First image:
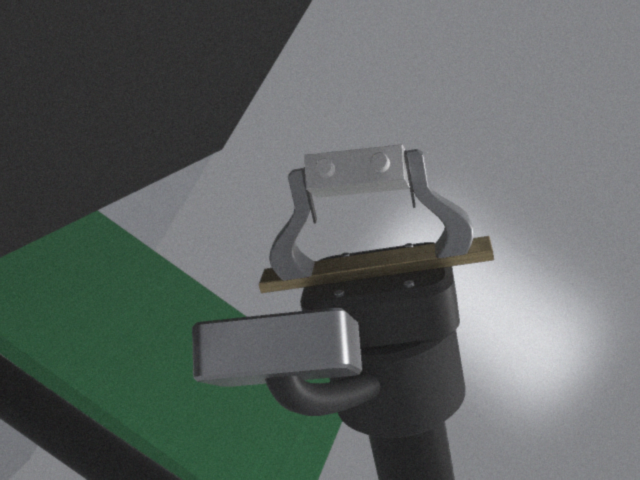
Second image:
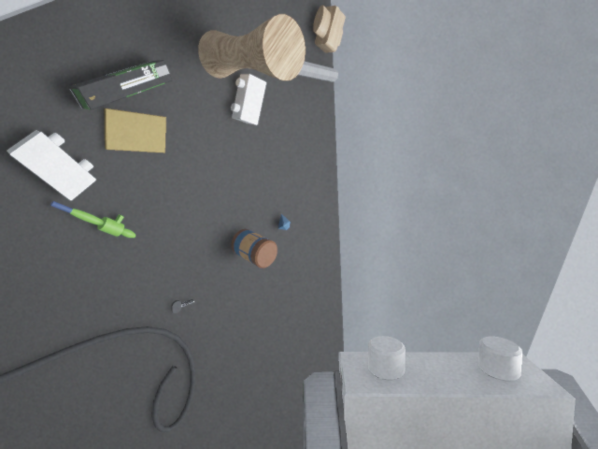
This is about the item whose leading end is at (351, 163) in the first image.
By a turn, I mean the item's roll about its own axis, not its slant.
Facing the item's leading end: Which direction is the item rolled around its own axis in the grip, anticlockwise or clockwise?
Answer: clockwise
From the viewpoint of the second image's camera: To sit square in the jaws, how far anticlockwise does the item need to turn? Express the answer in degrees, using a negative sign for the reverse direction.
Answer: 4
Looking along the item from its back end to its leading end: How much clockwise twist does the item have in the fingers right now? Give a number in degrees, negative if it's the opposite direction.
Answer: -4
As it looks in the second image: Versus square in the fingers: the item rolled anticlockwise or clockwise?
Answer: clockwise
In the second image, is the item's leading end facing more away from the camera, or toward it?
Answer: toward
